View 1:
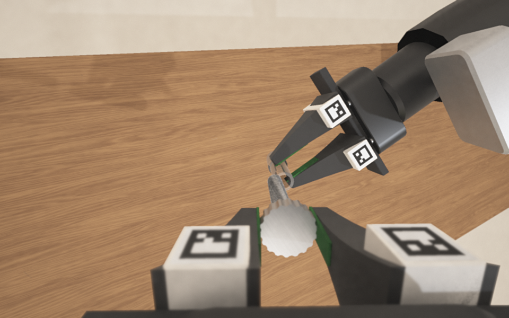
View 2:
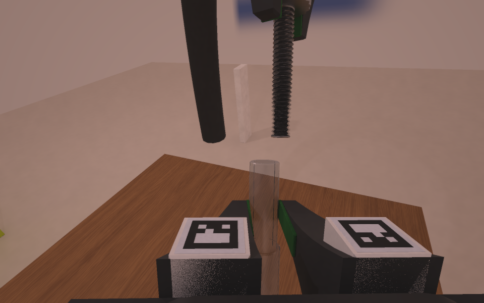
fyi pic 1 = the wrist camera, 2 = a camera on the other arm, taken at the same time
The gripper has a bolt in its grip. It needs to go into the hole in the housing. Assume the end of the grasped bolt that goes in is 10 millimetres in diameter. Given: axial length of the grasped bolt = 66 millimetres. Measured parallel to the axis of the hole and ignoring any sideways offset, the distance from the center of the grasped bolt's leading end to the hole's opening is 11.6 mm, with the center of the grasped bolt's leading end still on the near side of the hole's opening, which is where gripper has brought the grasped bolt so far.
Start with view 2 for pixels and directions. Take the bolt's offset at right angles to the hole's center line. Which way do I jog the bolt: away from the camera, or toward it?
toward

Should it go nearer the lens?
Yes

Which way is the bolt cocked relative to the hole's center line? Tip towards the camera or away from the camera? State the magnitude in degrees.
0°
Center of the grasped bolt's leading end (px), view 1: (274, 181)
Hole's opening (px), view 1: (283, 181)
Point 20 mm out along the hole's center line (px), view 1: (287, 191)
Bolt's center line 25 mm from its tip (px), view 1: (278, 194)
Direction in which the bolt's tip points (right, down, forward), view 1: [-0.01, -0.23, 0.97]
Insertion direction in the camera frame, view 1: [-0.01, -0.23, 0.97]
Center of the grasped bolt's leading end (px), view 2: (280, 137)
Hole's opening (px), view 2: (264, 161)
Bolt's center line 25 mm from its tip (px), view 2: (281, 85)
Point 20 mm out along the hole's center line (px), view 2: (265, 119)
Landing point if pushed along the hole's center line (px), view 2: (279, 160)
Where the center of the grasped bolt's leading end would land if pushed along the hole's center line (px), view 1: (273, 175)

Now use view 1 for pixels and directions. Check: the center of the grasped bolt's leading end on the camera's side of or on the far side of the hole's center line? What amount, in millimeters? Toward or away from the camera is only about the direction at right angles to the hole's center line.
6.7 mm to the camera's side
